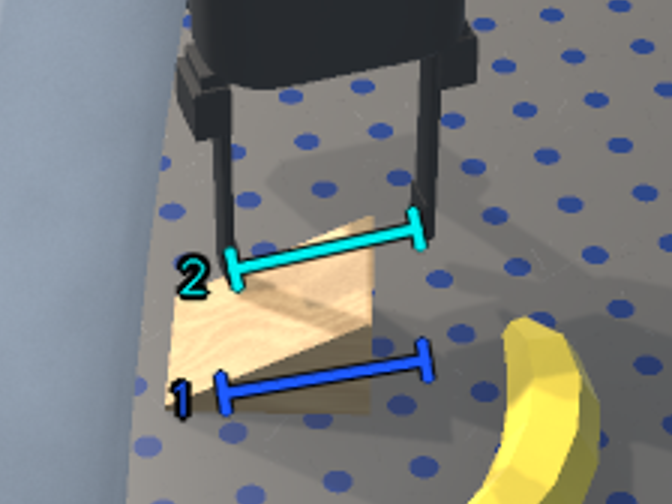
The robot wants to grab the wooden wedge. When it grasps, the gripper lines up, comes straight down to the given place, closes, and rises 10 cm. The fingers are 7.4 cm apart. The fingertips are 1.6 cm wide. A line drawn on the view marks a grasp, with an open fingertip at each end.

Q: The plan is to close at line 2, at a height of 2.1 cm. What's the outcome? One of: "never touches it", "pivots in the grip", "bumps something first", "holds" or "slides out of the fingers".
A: slides out of the fingers
